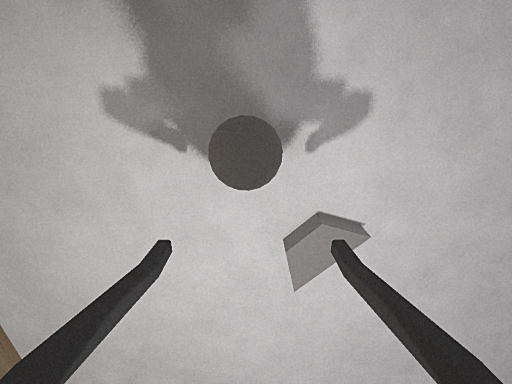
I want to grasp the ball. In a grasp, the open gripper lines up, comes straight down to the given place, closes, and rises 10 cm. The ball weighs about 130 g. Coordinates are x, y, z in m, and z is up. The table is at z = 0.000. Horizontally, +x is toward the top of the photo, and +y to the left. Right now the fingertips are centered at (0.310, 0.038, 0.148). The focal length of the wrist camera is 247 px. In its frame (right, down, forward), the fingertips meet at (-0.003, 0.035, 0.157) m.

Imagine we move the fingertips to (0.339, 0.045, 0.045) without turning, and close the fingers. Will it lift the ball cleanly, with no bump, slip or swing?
Yes

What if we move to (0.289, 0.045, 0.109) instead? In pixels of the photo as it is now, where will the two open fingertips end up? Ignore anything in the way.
(181, 241) and (306, 241)

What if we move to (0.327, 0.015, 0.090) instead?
(218, 189) and (340, 190)
